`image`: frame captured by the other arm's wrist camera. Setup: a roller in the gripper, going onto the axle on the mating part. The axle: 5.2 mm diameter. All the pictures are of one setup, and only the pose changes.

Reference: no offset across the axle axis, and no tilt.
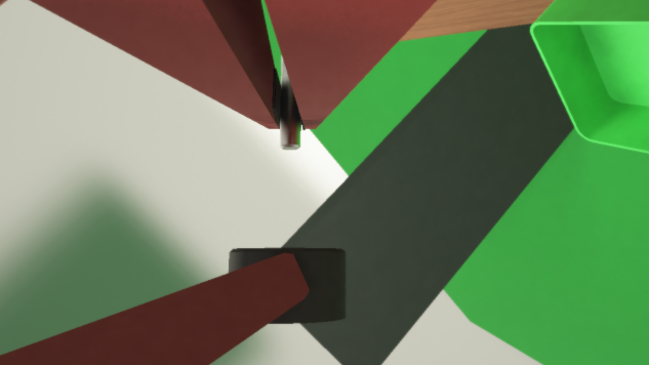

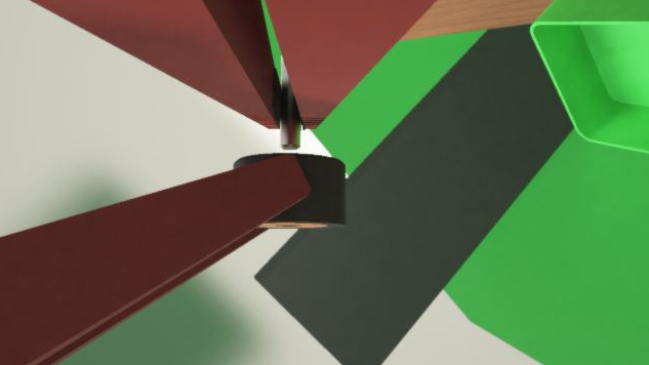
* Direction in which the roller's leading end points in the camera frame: [0.00, -0.97, 0.24]

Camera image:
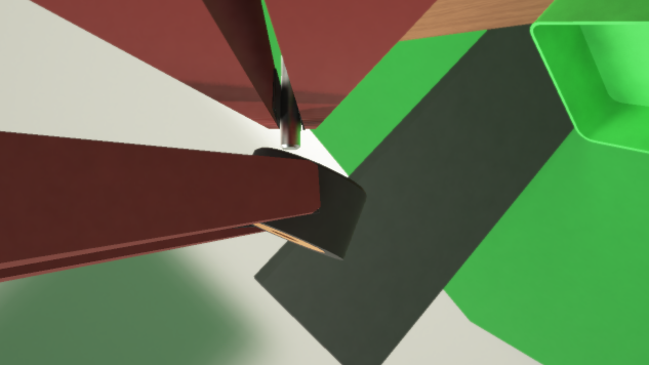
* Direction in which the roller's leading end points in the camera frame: [0.37, -0.89, 0.27]

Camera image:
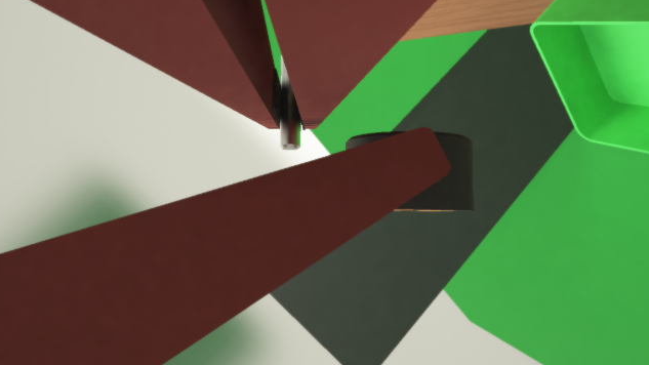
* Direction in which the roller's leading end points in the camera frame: [0.01, -0.99, 0.17]

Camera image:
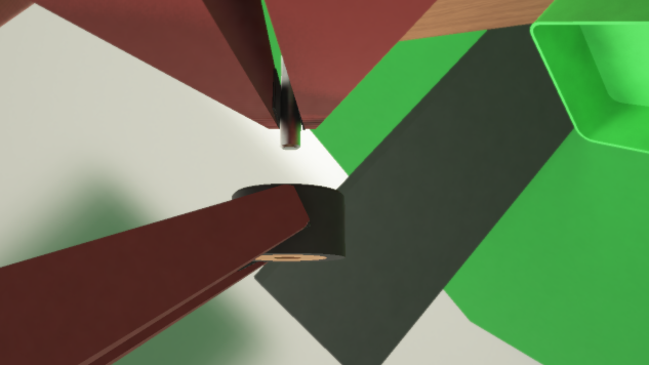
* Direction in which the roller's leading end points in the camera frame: [-0.01, -0.95, 0.31]

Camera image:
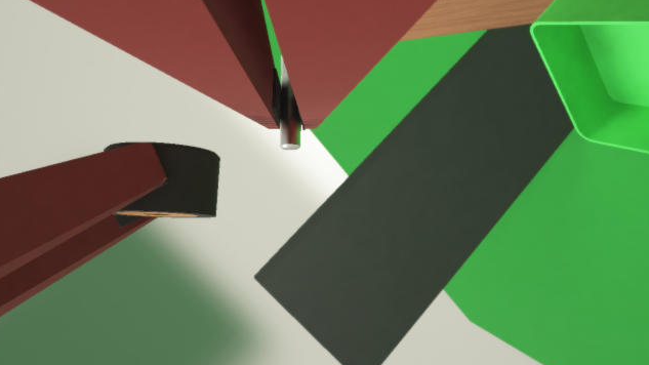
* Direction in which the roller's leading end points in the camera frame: [0.02, -0.97, 0.22]

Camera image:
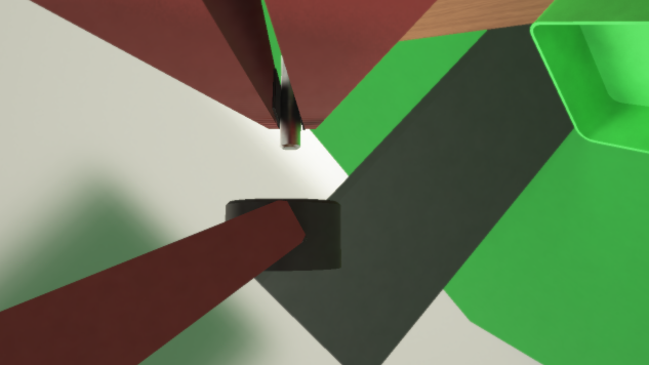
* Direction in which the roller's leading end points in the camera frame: [0.00, -0.98, 0.21]
